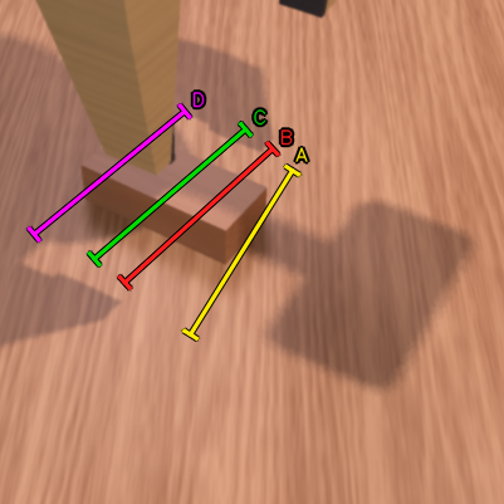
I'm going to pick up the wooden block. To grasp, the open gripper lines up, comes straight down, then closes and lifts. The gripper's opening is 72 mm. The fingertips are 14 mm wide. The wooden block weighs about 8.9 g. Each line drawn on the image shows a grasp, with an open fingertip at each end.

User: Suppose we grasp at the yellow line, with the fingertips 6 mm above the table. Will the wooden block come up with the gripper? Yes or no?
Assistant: No
